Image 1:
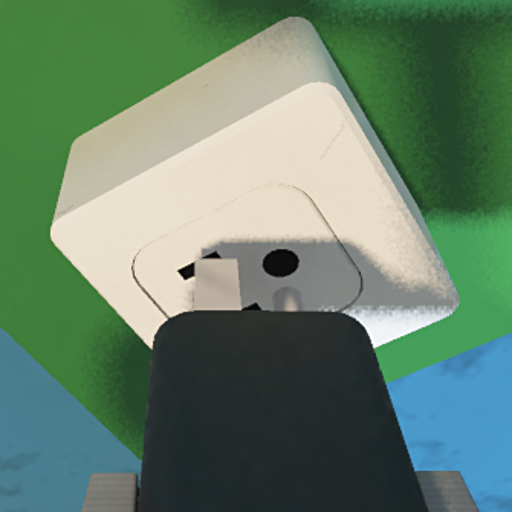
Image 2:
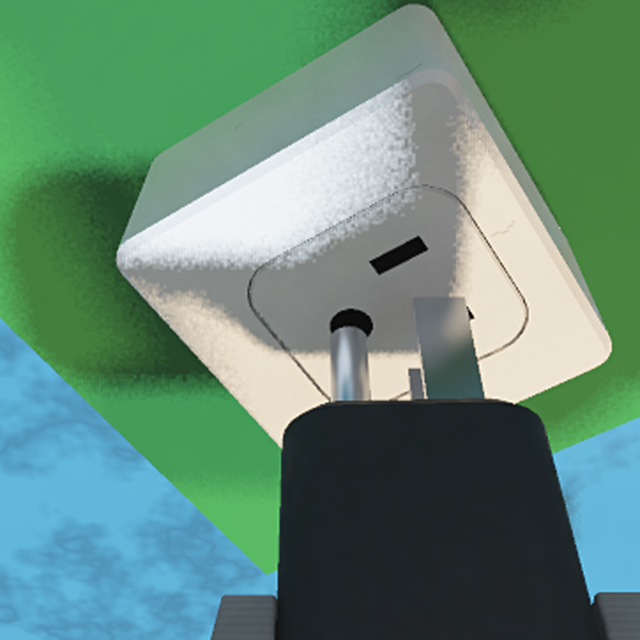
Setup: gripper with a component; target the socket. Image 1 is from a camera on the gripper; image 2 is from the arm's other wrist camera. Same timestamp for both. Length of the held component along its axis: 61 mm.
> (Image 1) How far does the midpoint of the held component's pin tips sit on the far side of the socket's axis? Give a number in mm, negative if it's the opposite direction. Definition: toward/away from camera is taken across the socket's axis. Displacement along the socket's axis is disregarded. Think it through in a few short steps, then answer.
Image 1: tip at x=248, y=297, socket at x=248, y=278
Image 2: tip at x=394, y=336, socket at x=389, y=307
Let g be the gap along the axis, d the offset away from image 1's camera, and s the offset to the right in image 1
s ≈ -0.3 mm
In image 1 it looks 2.8 mm out along the axis: 0.66 g + 0.75 d = 2.8
In image 2 it looks 3.7 mm out along the axis: 0.6 g - 0.8 d + 0.01 s = 3.7
Solving: g = 5.1 mm, d = -0.8 mm
Answer: -0.8
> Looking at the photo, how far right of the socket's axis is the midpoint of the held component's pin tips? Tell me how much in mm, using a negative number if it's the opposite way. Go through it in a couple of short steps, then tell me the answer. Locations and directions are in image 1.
Tip at x=248, y=297, socket at x=248, y=278
Gap along the axis ≈ 5.2 mm
Pushed straight in, it lands at x=246, y=275
Its miss has a component of 1.8 px left
Scale that way ≈ 6.28 px/mm
Offset = 1.8 / 6.28 = 0.3 mm
Answer: -0.3
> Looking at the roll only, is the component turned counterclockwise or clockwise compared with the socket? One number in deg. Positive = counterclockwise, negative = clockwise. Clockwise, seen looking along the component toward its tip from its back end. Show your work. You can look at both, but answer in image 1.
Across its tip, its midline runs from x=195, y=297 to x=302, y=297
Matched to the socket, that would run from x=203, y=320 to x=295, y=273
So it's rolled about 32° clockwise
Answer: -32
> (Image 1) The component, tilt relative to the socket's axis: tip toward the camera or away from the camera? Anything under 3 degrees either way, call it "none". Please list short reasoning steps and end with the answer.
If it were straight, the component would be seen about 43° from end-on
It's seen about 35° from end-on
Its back end leans 43 - 35 = 8° toward the camera, so its tip points away from the camera
Answer: away
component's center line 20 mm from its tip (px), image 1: x=258, y=388
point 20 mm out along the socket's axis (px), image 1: x=259, y=376
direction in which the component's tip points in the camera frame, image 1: [0.01, -0.40, 0.92]
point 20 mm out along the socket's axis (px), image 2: x=399, y=415
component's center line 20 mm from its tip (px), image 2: x=408, y=470
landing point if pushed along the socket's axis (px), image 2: x=391, y=311
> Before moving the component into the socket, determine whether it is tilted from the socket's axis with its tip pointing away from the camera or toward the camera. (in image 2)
toward
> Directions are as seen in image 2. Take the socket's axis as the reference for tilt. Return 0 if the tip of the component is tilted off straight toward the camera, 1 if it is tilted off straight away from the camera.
0
